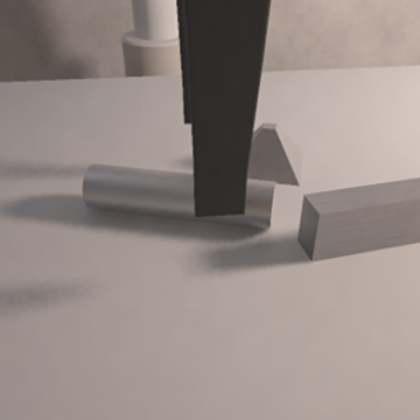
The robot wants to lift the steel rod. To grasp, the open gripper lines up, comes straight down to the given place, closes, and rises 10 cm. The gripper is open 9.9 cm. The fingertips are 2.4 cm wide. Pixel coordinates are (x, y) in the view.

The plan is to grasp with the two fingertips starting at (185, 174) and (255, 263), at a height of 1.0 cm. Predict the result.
It's held firmly, and lifts cleanly.
